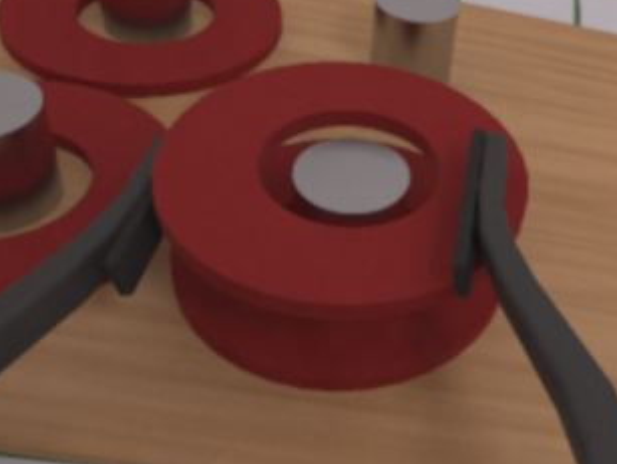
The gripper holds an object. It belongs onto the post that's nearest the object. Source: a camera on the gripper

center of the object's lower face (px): (350, 181)
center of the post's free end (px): (352, 173)
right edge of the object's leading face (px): (524, 189)
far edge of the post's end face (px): (354, 137)
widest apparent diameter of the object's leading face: 370 px
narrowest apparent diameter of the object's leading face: 243 px
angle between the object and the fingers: 90°
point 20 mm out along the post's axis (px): (356, 86)
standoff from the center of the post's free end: 0.03 cm
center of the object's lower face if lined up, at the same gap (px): (352, 172)
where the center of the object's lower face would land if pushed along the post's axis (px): (350, 182)

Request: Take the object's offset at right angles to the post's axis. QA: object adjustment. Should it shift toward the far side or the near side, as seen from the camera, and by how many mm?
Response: Far side, 2.4 mm
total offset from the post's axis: 0.25 cm
